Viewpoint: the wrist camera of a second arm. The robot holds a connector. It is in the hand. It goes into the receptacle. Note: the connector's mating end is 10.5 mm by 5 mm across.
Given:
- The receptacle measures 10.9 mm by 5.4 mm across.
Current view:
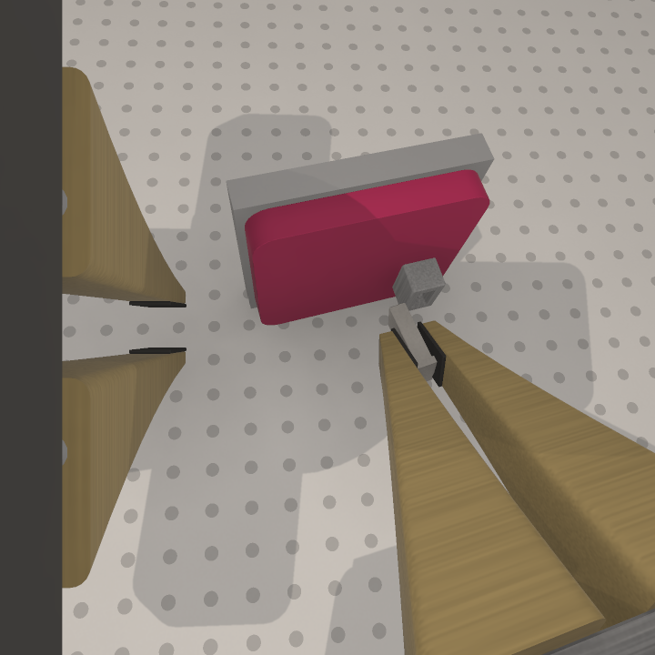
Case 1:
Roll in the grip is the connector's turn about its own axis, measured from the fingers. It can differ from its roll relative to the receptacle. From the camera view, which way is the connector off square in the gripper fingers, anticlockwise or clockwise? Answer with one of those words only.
anticlockwise

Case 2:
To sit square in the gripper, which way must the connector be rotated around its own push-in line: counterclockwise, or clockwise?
It must be rotated clockwise, by 8 degrees.

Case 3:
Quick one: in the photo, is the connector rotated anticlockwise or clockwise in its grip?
It's rotated anticlockwise in its grip.

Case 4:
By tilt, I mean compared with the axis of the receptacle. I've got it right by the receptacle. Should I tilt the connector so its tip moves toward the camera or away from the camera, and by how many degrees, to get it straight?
Tip toward the camera, 9°

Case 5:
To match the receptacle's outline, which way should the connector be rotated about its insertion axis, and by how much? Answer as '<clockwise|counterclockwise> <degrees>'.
clockwise 6

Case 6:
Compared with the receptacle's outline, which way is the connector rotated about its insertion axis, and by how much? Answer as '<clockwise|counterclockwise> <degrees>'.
counterclockwise 6

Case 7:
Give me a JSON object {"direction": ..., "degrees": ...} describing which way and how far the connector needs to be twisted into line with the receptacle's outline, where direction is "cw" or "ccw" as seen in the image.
{"direction": "cw", "degrees": 6}

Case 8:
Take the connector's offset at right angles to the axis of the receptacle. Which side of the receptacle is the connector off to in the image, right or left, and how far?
Left, 9 mm

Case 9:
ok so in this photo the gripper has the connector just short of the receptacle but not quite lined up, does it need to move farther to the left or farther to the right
farther to the right

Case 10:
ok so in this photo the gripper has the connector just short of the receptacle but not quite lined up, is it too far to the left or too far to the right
too far to the left

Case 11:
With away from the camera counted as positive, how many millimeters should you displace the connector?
9 mm

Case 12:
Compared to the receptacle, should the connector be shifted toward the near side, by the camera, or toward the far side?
Toward the far side, 9 mm.

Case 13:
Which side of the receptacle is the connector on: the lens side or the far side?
the lens side

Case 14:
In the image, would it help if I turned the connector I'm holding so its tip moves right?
Yes

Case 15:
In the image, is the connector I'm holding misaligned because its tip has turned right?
No
